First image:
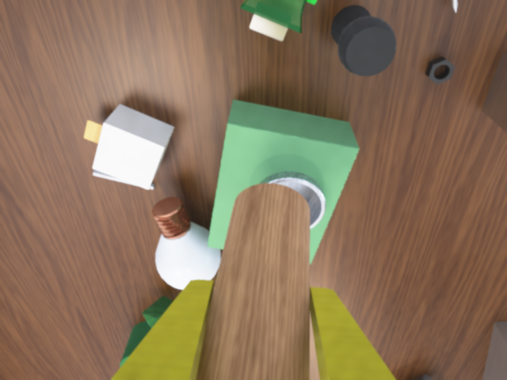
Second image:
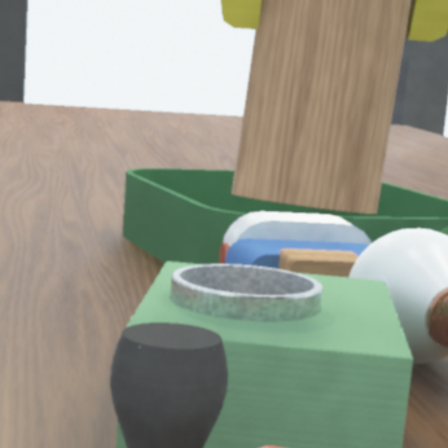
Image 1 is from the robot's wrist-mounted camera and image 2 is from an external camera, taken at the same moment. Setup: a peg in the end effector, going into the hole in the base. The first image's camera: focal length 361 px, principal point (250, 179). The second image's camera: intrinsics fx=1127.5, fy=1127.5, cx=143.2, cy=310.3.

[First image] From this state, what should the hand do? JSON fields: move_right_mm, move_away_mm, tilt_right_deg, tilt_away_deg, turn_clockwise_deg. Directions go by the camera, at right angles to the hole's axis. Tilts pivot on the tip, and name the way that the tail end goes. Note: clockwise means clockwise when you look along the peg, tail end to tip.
{"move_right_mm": 7.5, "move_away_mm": 15.3, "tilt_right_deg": 4, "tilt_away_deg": -5, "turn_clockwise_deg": 0}
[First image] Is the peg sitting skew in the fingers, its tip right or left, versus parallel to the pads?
Right
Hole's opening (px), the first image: (288, 208)
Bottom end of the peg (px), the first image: (271, 212)
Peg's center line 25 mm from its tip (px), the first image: (265, 262)
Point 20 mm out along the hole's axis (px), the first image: (289, 238)
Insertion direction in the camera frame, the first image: [0.05, -0.58, 0.81]
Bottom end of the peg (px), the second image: (303, 203)
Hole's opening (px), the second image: (246, 279)
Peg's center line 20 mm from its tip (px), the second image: (317, 109)
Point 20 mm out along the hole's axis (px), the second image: (254, 193)
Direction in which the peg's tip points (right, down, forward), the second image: [-0.13, 0.98, 0.14]
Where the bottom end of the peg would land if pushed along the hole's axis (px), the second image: (294, 295)
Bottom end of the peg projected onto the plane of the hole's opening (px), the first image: (271, 182)
